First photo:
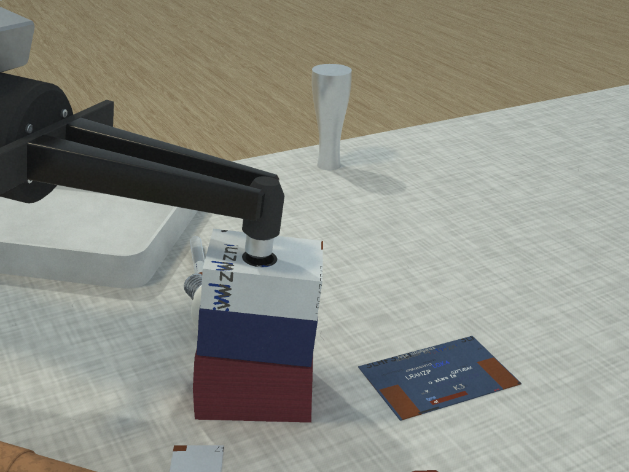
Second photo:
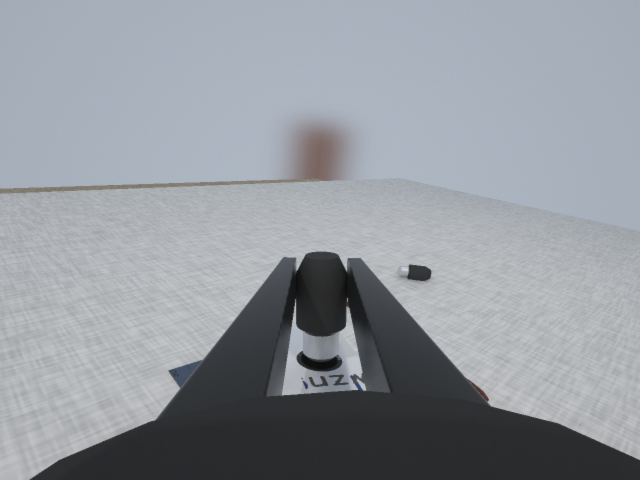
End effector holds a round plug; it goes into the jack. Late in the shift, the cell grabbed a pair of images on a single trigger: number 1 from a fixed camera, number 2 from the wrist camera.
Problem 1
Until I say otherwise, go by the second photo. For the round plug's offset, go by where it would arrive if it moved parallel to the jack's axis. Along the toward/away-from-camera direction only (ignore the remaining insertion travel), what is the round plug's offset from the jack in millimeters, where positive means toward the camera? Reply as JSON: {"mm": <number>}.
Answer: {"mm": 1}
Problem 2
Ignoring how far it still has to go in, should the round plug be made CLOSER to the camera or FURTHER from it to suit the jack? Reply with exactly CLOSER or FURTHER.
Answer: FURTHER
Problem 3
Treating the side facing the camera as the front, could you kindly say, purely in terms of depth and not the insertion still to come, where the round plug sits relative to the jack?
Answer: In front of it
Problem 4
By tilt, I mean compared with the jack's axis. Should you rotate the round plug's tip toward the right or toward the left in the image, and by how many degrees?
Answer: Toward the left, 4°
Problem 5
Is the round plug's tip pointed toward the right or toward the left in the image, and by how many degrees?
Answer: Toward the right, 4°
